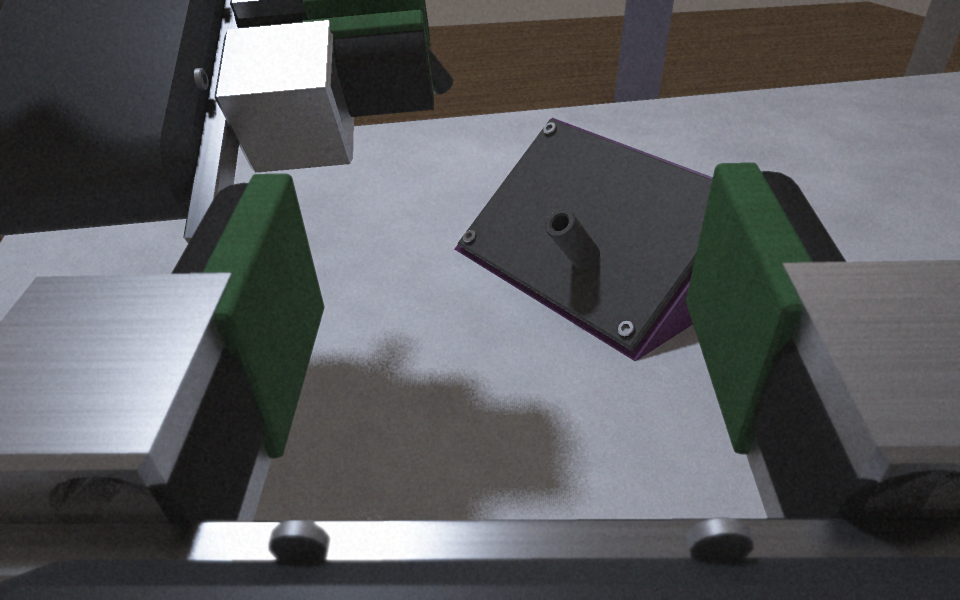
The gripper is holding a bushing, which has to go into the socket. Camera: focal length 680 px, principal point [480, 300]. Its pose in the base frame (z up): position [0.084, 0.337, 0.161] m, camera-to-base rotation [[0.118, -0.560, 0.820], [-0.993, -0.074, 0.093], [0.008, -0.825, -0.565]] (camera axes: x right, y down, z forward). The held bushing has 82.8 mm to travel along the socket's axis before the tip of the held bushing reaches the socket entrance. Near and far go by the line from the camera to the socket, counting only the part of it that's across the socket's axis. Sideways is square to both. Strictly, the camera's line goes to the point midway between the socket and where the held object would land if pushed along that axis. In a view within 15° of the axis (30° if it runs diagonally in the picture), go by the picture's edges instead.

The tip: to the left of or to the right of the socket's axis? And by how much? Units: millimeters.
left, 2.0 mm
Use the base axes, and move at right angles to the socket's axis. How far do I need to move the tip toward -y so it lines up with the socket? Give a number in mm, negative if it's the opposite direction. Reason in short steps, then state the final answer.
Move to the right ≈ 2.0 mm, along [0.31, -0.74, 0.60]
Move away from the viewer ≈ 2.1 mm, along [0.83, 0.52, 0.21]
y: 2.0 × -0.74 + 2.1 × 0.52 = -0.4 mm
Final answer: 0.4
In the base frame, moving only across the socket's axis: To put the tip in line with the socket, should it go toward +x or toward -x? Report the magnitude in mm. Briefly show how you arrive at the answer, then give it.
Move to the right ≈ 2.0 mm, along [0.31, -0.74, 0.60]
Move away from the viewer ≈ 2.1 mm, along [0.83, 0.52, 0.21]
x: 2.0 × 0.31 + 2.1 × 0.83 = 2.4 mm
Final answer: +x, 2.4 mm
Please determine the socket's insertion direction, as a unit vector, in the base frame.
[0.47, -0.43, -0.77]
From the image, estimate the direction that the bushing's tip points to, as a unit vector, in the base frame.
[0.47, -0.43, -0.77]
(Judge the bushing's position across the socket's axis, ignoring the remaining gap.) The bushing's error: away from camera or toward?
Toward the camera.
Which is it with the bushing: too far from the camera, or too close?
Too close to the camera, 2.1 mm.
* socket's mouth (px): [559, 222]
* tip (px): [443, 85]
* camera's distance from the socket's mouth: 25.9 cm
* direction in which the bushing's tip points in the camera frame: [0.48, 0.40, 0.78]
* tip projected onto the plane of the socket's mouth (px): [557, 229]
